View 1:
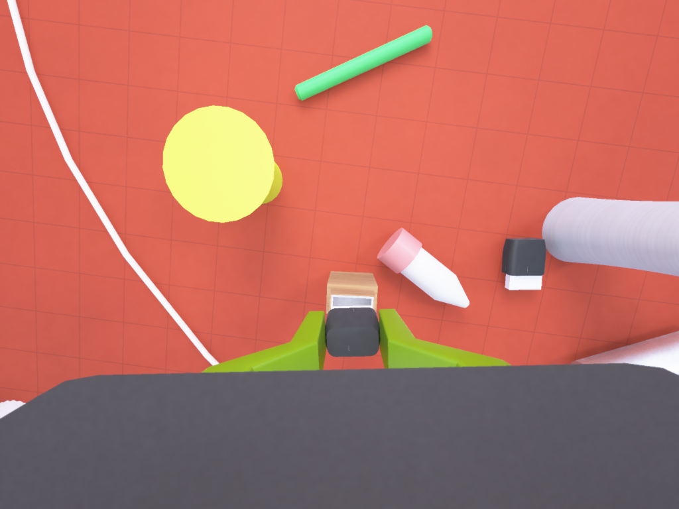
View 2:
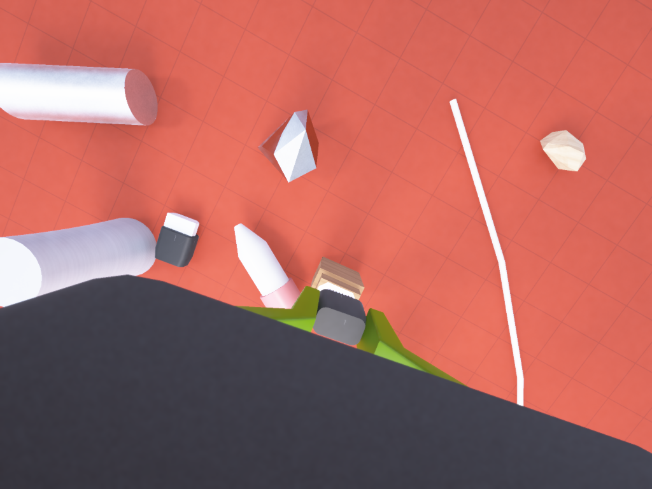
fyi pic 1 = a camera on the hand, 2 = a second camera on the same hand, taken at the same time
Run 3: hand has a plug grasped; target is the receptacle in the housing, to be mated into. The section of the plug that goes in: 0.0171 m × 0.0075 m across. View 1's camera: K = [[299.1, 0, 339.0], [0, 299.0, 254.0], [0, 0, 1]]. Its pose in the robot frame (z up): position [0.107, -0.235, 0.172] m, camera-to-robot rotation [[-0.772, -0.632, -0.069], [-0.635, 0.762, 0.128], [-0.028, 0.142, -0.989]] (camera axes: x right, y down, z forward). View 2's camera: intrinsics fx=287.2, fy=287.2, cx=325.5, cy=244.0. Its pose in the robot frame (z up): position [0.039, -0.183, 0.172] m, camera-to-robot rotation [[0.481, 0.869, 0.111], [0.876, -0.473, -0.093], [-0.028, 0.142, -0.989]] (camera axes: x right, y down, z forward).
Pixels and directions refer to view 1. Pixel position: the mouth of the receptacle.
x=351, y=305
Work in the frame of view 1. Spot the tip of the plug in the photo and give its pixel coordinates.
x=351, y=314
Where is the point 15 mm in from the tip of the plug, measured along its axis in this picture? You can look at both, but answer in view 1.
x=352, y=327
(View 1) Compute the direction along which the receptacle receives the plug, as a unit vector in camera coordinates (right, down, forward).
[0.03, -0.14, 0.99]
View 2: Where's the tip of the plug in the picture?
x=338, y=300
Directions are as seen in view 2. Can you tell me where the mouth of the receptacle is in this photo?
x=336, y=296
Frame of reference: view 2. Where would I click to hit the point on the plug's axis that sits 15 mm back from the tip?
x=338, y=312
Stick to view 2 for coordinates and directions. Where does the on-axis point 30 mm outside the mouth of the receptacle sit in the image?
x=337, y=322
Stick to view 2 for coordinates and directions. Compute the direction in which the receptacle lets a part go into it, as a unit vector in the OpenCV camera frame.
[0.03, -0.14, 0.99]
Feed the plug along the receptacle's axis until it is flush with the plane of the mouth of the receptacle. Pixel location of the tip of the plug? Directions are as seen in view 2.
x=337, y=294
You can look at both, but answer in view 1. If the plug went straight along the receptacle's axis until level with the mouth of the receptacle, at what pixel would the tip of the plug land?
x=351, y=308
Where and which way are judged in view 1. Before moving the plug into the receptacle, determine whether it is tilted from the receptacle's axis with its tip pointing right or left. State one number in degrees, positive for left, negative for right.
0
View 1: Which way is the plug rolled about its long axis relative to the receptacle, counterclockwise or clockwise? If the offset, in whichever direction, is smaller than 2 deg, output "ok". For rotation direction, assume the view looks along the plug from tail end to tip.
counterclockwise
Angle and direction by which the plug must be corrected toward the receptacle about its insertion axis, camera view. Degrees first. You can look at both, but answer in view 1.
5° clockwise
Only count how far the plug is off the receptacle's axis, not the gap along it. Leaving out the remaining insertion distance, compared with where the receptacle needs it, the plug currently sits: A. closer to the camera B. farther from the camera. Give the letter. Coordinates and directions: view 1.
B
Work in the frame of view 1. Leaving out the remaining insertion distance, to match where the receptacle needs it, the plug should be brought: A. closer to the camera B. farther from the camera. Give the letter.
A
